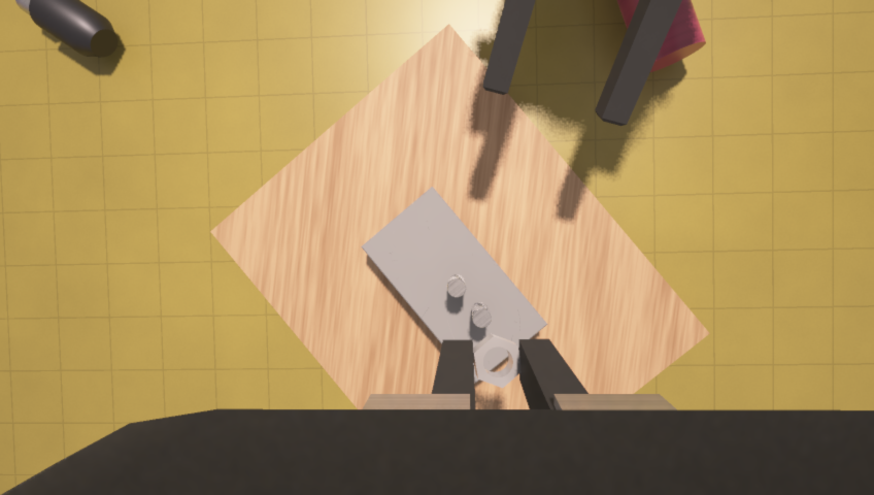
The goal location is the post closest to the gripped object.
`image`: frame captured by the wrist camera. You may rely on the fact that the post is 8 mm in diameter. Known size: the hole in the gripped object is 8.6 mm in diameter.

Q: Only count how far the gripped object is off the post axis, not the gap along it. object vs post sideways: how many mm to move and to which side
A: 1.2 mm, left

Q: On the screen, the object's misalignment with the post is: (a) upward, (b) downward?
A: (b) downward

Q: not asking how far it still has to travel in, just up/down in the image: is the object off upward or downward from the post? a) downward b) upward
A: a
